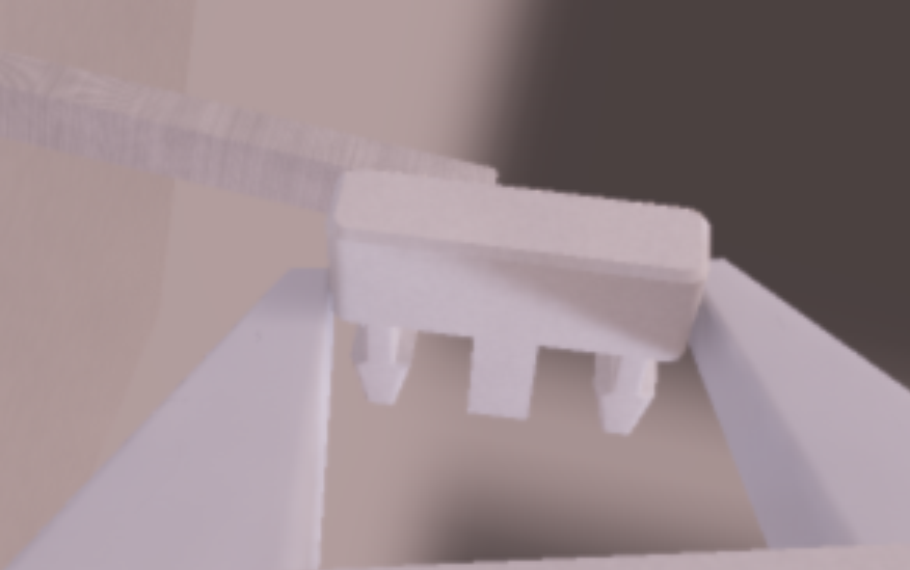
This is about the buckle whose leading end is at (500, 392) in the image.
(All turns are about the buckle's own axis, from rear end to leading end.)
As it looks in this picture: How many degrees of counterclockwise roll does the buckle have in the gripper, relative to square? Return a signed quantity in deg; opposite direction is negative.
-10.2
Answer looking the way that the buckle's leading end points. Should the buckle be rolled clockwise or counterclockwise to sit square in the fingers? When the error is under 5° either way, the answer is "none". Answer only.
Counterclockwise
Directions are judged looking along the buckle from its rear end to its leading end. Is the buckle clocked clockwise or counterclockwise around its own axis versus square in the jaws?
Clockwise
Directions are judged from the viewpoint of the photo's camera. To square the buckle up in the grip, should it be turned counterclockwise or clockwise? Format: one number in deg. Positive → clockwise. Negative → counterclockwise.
-10.2
